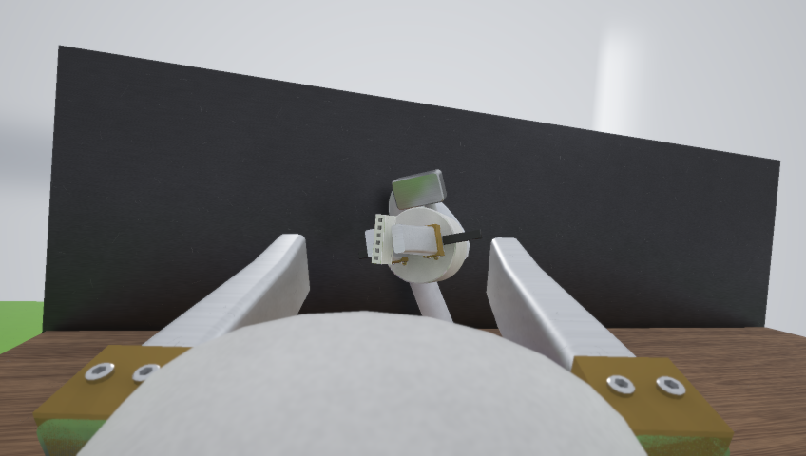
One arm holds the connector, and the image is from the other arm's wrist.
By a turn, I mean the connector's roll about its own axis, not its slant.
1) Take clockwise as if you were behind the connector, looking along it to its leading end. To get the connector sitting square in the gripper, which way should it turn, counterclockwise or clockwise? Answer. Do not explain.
clockwise
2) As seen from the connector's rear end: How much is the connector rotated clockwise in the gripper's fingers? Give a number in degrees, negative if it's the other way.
-15
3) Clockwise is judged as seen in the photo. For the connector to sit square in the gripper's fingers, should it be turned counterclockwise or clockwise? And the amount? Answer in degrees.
counterclockwise, 15°
